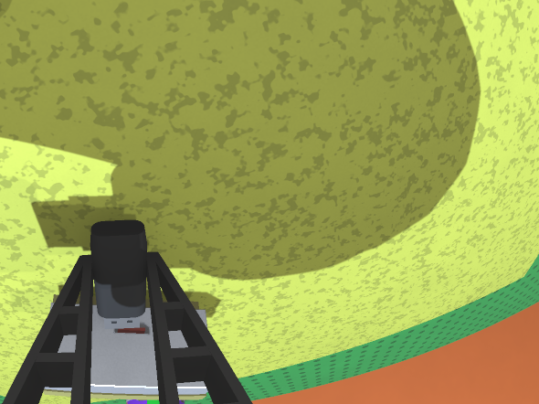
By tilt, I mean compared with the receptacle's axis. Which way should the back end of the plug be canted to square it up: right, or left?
It should be canted right.
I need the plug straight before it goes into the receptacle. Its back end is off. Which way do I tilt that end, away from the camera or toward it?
Toward the camera.
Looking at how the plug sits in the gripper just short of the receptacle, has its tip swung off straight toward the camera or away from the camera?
Its tip has swung 13° toward the camera.
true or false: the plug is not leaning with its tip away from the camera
true
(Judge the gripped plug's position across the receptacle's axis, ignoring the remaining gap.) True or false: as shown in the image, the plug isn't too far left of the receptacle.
False
